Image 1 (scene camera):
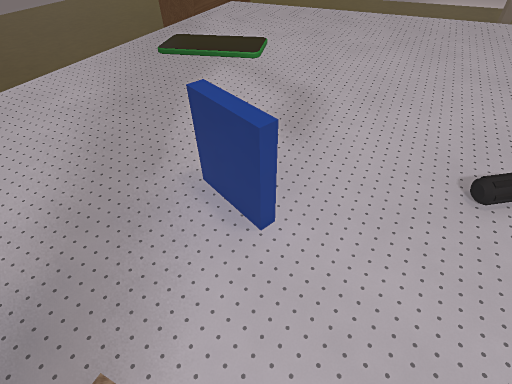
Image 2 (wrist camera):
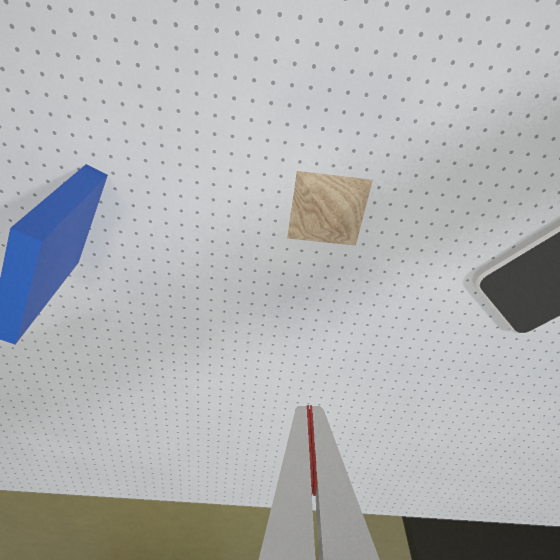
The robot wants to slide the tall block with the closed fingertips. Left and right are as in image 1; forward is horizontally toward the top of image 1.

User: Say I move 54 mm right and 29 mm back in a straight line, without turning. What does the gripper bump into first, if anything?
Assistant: Nothing
